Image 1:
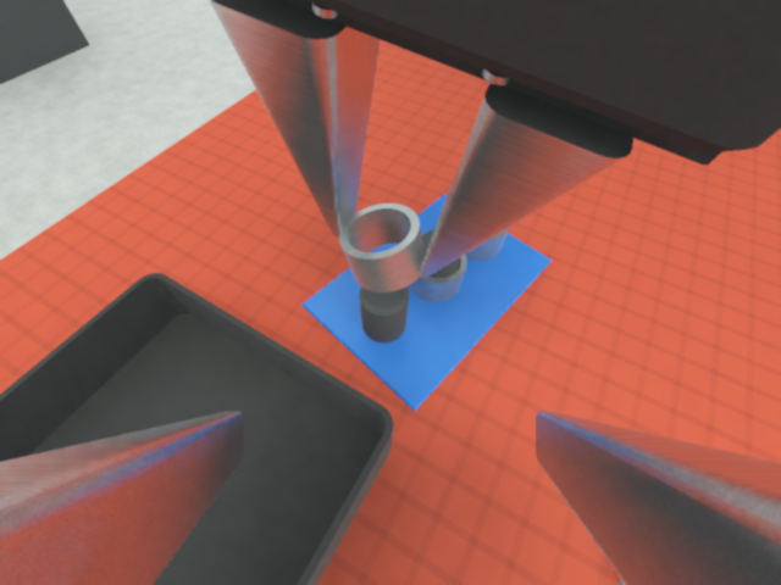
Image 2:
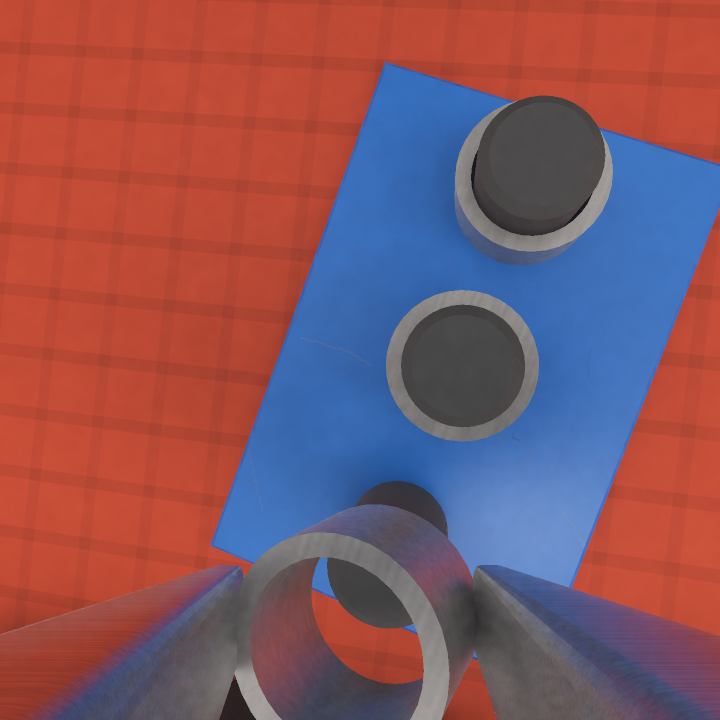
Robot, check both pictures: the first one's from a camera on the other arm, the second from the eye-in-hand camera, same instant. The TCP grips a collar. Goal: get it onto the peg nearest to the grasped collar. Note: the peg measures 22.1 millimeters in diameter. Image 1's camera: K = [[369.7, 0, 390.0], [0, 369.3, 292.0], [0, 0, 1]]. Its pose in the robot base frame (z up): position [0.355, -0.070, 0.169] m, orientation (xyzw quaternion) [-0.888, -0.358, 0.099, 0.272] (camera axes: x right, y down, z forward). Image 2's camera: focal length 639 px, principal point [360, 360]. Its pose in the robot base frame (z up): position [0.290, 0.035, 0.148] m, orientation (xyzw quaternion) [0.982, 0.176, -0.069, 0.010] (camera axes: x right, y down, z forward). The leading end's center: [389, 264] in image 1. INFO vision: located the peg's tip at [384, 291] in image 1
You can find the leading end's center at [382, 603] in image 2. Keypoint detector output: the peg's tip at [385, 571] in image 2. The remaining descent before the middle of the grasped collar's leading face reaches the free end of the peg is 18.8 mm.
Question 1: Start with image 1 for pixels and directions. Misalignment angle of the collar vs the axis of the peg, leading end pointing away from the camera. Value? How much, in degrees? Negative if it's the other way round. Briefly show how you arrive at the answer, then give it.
If it were straight, the collar would be seen about 38° from end-on
It's seen about 45° from end-on
Its tail end leans 45 - 38 = 7° away from the camera, so its leading end points towards the camera
Answer: -7
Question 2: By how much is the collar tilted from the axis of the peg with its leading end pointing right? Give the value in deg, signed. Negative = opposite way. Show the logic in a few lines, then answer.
Leading end at [389, 264]
10 mm back along its center line: [383, 246]
If it were straight, that would be at [389, 247]
The difference has a component of 5.8 px left
At about 2.65 px/mm, that's 5.8 / 2.65 = 2.2 mm
Its tail end leans asin(2.2 / 10) = 13° that way, so its leading end points right
Answer: 13
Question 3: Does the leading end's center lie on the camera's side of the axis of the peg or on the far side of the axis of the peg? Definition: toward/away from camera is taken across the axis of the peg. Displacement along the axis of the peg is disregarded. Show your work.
Image 1: leading end at [389, 264], peg at [384, 291]
Image 2: leading end at [382, 603], peg at [385, 571]
Let g be the gap along the axis, d the offset away from image 1's camera, and s the offset to the right in image 1
s ≈ 1.8 mm
In image 1 it looks 11.0 mm out along the axis: 0.56 g + 0.83 d - 0.01 s = 11.0
In image 2 it looks 4.5 mm out along the axis: 0.32 g - 0.73 d - 0.61 s = 4.5
Solving: g = 18.8 mm, d = 0.6 mm
Answer: far side
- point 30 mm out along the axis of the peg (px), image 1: [384, 246]
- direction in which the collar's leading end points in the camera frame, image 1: [0.20, 0.63, 0.75]
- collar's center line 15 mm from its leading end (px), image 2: [342, 642]
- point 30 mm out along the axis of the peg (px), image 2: [362, 644]
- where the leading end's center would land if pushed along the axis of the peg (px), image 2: [393, 564]
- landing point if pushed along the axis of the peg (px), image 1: [388, 290]
